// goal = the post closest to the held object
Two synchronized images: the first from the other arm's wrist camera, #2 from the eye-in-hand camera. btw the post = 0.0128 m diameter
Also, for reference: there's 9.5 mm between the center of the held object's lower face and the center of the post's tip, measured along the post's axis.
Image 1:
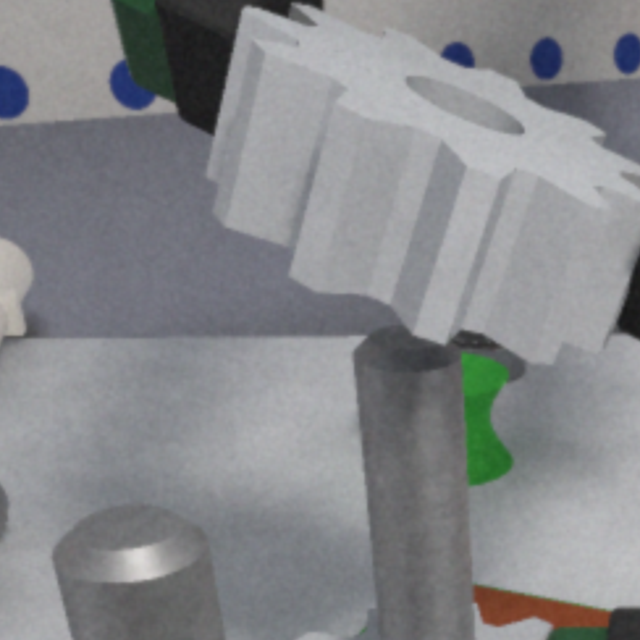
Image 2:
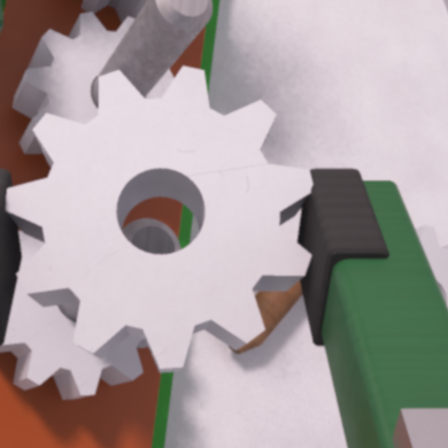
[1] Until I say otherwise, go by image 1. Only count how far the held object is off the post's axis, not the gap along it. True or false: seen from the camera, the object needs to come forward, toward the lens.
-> False
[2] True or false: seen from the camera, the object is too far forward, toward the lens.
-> True
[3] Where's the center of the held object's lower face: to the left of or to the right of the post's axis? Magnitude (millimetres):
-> 2.0 mm right
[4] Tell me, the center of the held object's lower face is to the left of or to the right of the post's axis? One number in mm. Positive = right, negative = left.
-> 2.0
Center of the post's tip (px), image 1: (406, 336)
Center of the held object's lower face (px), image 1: (418, 257)
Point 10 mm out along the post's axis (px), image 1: (400, 251)
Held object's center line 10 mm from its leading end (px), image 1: (444, 173)
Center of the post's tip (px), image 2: (153, 249)
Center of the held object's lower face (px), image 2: (160, 234)
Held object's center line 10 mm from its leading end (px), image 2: (160, 221)
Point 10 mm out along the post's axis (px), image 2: (172, 235)
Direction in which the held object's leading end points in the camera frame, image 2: [0.00, 0.19, 0.98]
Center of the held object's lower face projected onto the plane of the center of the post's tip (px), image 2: (142, 247)
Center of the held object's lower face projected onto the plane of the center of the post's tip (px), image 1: (423, 339)
